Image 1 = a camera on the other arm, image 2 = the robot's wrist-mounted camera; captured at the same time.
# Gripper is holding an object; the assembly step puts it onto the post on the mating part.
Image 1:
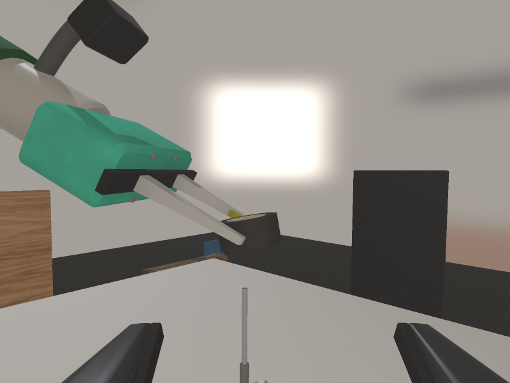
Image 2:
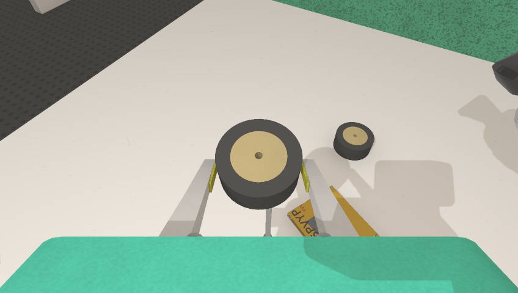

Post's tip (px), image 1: (244, 288)
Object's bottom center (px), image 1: (251, 245)
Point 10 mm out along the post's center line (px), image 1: (245, 273)
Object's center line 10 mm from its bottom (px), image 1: (248, 231)
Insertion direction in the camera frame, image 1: [-0.01, 1.00, 0.06]
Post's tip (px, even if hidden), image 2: (269, 201)
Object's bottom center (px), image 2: (259, 171)
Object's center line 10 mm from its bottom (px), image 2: (258, 163)
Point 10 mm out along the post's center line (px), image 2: (269, 193)
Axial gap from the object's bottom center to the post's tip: 28.1 mm
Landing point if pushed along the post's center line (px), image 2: (259, 197)
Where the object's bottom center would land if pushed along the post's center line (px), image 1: (250, 285)

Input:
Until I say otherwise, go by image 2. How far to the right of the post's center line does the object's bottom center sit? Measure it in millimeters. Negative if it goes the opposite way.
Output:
-6.0

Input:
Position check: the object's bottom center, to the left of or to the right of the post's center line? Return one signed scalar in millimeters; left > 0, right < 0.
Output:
6.0

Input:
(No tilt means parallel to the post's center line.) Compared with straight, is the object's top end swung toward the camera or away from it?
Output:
The top end is swung toward the camera.

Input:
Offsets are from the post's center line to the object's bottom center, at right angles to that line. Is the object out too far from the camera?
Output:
Yes

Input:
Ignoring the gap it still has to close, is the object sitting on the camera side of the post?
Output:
No
